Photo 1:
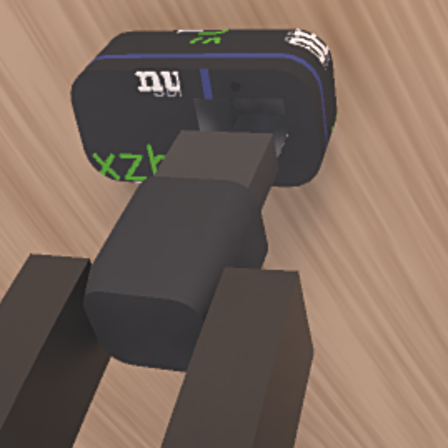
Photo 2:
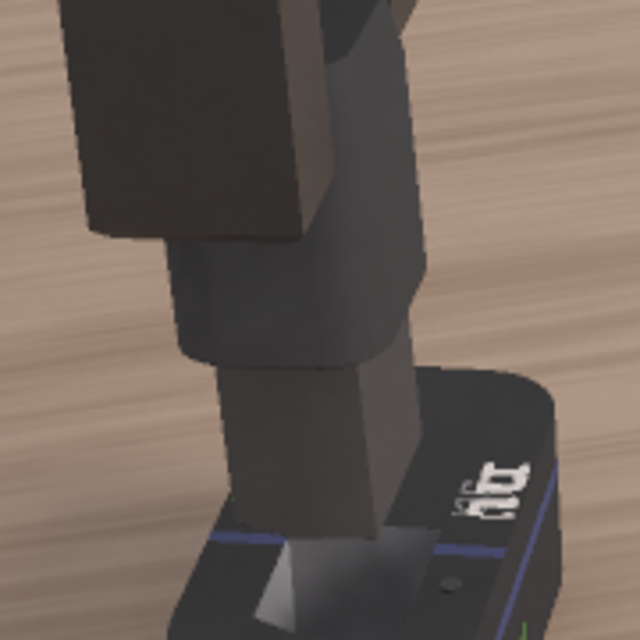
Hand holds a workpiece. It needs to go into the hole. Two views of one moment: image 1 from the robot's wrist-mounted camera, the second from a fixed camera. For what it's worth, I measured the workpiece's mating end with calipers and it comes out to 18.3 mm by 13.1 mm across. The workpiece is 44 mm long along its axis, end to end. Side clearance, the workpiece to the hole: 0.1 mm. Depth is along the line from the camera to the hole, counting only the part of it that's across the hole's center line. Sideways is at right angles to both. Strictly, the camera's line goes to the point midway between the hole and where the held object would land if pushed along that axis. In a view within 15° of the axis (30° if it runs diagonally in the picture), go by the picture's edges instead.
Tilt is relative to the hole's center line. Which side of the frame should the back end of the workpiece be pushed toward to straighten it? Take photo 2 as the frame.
Right
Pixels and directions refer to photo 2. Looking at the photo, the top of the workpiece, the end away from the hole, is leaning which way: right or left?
left
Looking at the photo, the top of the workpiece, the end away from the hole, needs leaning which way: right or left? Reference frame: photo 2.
right
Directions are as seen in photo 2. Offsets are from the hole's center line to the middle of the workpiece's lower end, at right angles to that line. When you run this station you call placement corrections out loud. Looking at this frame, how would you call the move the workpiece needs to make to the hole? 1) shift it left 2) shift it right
2
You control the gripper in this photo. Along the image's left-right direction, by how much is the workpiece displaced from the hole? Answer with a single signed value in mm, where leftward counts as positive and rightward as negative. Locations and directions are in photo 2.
+1.0 mm
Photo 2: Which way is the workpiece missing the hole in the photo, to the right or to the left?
It's missing it to the left.
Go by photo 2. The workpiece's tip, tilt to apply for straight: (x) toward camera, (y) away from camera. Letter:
y
